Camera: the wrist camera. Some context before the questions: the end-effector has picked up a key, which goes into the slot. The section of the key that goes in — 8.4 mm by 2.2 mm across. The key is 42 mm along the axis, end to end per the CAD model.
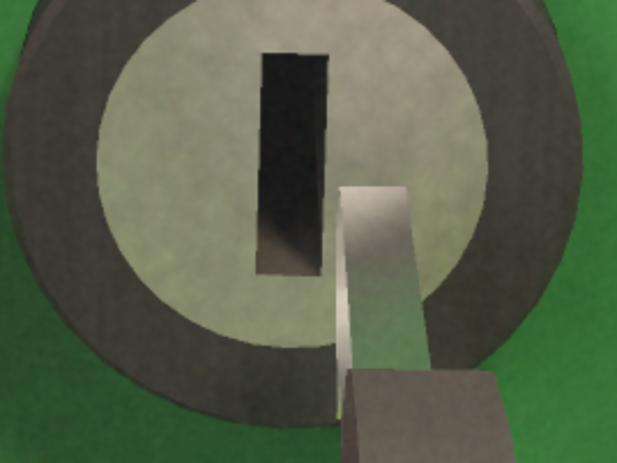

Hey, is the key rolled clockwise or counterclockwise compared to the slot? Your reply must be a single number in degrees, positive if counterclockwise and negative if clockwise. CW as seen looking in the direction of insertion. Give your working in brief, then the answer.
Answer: Across its tip, its midline runs from [336, 264] to [398, 264]
Matched to the slot, that would run from [336, 263] to [398, 265]
So it's rolled about 1° counterclockwise
So: 1
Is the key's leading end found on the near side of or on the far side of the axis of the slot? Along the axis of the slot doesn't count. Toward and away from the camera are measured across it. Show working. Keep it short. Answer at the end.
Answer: Tip at [367, 264], slot at [291, 165]
Gap along the axis ≈ 4.5 mm
Pushed straight in, it lands at [362, 210]
Its miss has a component of 48.3 px to the far side
Scale that way ≈ 25.53 px/mm
Offset = 48.3 / 25.53 = 1.9 mm
So: far side
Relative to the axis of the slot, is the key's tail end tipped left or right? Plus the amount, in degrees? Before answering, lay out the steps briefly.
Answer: Tip at [367, 264]
10 mm back along its center line: [381, 410]
If it were straight, that would be at [381, 410]
The difference has a component of 0.1 px right
At about 32.62 px/mm, that's 0.1 / 32.62 = 0.0 mm
Its tail end leans asin(0.0 / 10) = 0° that way
So: 0°
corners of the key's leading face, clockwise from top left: [336, 230], [399, 230], [398, 298], [335, 297]
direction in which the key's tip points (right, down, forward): [0.02, -0.17, 0.98]
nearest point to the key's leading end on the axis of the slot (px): [292, 217]
